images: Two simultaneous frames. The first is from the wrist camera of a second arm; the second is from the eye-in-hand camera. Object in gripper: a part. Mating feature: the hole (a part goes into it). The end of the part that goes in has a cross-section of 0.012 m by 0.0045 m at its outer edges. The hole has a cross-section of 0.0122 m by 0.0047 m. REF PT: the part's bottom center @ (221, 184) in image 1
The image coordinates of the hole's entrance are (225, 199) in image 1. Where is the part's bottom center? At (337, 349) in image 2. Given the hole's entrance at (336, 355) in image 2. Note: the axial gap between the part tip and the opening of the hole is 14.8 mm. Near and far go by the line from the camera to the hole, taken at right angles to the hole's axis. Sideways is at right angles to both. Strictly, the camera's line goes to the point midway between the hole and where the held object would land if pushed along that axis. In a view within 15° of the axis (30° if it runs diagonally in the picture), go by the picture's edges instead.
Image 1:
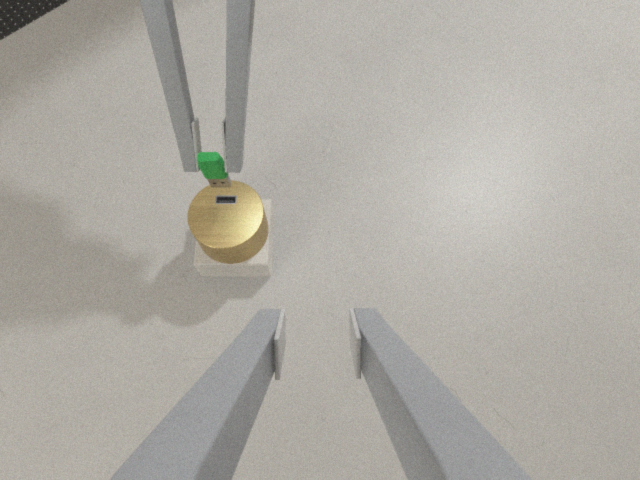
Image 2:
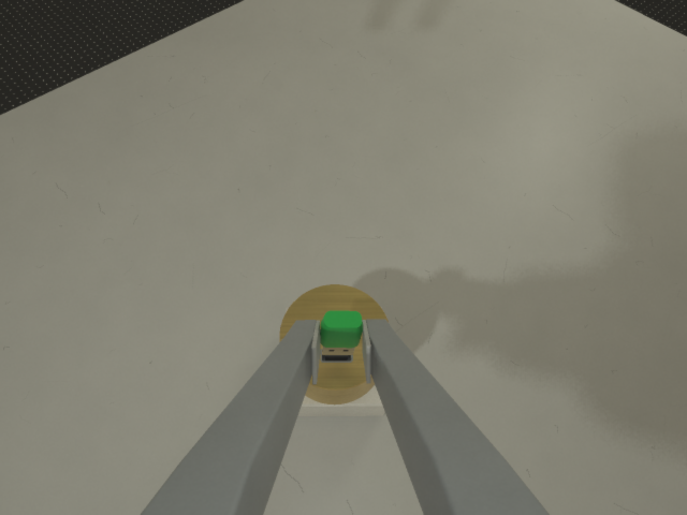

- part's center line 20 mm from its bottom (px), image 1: (213, 167)
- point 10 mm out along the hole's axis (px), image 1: (222, 191)
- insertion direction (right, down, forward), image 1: [0.03, 0.40, 0.92]
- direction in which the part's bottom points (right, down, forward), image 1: [0.06, 0.40, 0.92]
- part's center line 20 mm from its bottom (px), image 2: (340, 331)
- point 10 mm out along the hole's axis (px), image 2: (337, 347)
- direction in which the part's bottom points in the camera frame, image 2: [-0.07, 0.50, 0.86]
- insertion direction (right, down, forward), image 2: [-0.03, 0.50, 0.87]
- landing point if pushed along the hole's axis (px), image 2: (336, 361)
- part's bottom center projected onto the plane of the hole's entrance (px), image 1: (226, 196)

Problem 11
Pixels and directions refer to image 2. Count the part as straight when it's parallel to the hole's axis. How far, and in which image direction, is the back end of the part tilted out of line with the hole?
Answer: 2.0° to the right

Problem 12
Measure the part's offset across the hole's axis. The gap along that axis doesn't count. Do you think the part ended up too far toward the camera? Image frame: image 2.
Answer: Yes

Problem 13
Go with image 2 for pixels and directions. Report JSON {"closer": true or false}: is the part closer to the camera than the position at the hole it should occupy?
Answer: {"closer": true}

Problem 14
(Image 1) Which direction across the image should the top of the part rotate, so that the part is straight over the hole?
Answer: Right

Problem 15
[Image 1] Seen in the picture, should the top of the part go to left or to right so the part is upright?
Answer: right
